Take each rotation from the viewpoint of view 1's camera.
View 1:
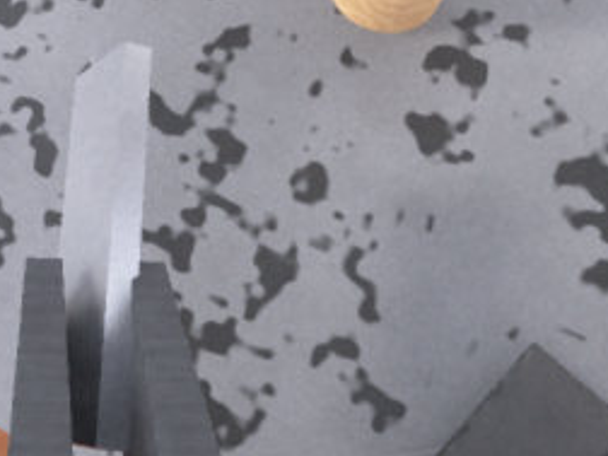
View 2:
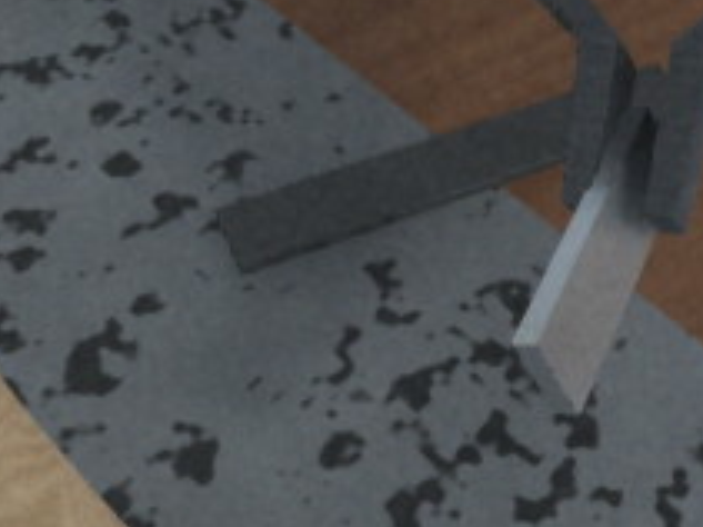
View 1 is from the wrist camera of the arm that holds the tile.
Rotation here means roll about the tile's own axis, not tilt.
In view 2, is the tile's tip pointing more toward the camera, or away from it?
Toward
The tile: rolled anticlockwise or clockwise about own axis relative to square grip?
Clockwise
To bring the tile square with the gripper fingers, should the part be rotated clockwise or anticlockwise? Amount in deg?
Anticlockwise, 18.5 deg
